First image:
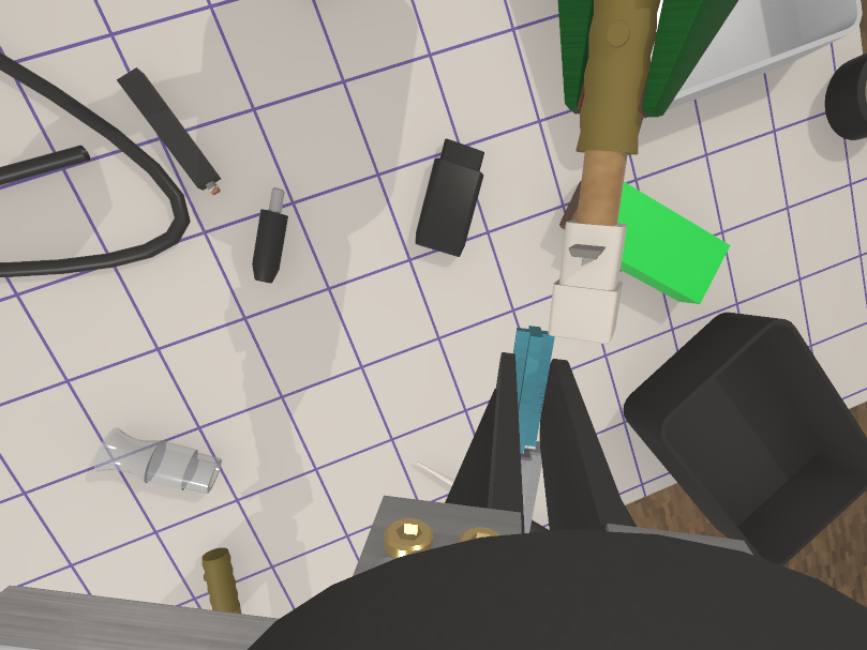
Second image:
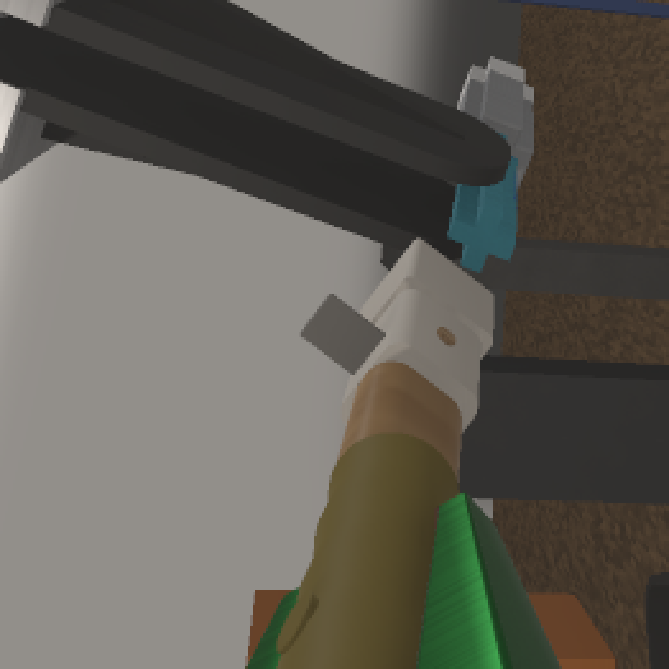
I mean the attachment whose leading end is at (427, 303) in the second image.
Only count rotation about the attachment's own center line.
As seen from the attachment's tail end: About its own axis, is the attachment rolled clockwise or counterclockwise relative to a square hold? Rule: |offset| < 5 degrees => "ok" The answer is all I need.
counterclockwise
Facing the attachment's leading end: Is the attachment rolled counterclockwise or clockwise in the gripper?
clockwise
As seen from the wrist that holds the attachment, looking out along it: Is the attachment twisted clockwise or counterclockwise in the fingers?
counterclockwise
